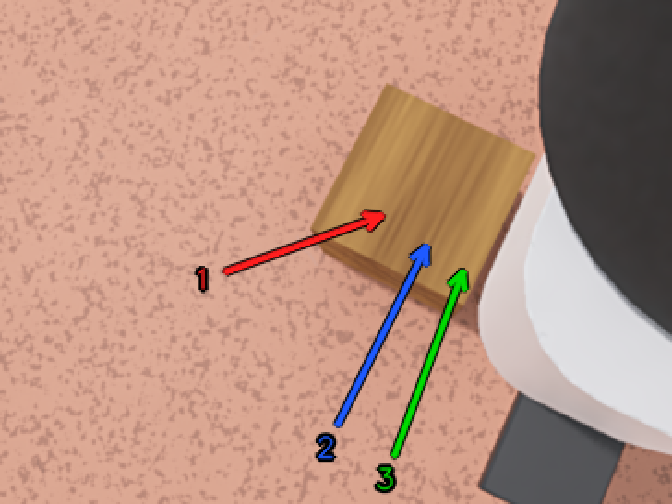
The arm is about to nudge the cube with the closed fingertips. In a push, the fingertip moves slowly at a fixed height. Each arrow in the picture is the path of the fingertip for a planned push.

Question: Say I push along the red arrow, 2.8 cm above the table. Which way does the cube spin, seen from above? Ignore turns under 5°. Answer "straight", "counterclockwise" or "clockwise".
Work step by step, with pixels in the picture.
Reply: The push goes from (226, 271) to (380, 216).
In the picture, it goes mostly right.
The center of mass is at (421, 207). Projected to the push's height, it's at (422, 201).
The push's line passes through the center of mass.
Pushing right, through the center of mass, slides it with almost no turn.
Answer: straight
